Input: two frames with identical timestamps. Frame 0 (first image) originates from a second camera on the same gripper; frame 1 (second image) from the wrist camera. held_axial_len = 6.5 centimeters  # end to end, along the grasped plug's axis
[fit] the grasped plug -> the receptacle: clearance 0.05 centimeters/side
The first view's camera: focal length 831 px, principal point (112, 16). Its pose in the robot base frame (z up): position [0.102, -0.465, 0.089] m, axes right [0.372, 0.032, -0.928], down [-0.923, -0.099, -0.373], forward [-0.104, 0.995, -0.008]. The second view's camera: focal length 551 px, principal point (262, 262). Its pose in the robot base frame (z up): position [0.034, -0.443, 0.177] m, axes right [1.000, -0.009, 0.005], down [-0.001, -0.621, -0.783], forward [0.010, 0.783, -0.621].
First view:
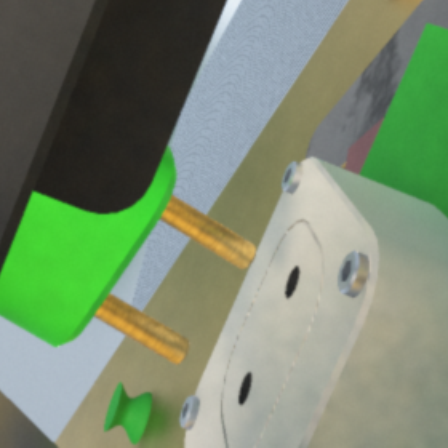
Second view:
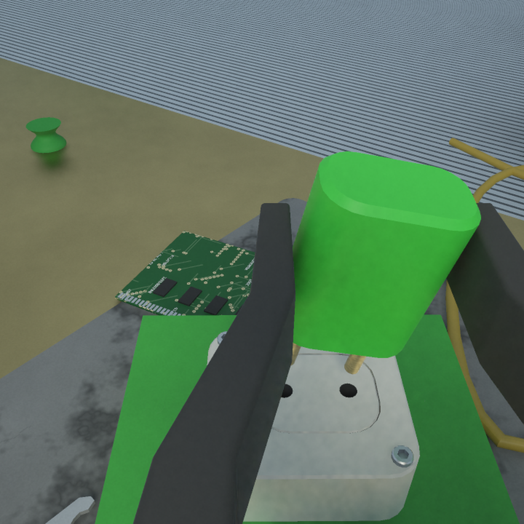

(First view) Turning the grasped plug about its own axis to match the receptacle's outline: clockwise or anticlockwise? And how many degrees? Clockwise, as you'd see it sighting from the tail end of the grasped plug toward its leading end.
0.5° anticlockwise
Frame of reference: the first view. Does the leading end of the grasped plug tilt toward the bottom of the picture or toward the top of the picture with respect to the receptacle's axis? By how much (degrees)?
8.4° down
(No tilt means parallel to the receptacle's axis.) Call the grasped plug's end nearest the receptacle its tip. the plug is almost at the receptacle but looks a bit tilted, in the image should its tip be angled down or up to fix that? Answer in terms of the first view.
its tip should be angled up.
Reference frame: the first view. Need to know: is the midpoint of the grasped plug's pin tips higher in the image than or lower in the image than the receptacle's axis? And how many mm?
1.3 mm higher
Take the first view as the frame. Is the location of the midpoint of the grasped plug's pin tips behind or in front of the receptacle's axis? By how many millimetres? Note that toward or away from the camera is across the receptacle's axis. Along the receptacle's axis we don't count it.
1.9 mm behind
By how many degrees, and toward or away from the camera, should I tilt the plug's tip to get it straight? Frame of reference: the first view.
8.9 degrees, toward the camera.
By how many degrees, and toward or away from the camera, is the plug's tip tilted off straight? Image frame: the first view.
8.9 degrees, away from the camera.
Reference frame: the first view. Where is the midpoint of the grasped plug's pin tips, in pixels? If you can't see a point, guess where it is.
(216, 305)
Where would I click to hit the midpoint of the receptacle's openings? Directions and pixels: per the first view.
(268, 335)
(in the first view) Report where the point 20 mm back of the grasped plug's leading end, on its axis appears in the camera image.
(112, 243)
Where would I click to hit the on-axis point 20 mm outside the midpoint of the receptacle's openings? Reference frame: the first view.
(150, 288)
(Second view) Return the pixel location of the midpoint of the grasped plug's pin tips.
(319, 364)
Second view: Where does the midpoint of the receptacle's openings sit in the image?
(316, 390)
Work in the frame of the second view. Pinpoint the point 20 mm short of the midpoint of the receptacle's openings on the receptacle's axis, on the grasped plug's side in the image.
(321, 343)
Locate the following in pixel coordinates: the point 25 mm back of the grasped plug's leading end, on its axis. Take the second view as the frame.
(345, 308)
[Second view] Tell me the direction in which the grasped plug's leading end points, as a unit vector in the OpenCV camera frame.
[-0.20, 0.71, 0.67]
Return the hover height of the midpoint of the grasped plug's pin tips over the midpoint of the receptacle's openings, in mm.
8.8
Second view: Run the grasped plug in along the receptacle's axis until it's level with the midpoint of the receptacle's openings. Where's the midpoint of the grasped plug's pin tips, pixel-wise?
(317, 384)
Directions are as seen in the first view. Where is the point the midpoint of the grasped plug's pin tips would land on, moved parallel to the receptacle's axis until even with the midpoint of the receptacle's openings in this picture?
(267, 326)
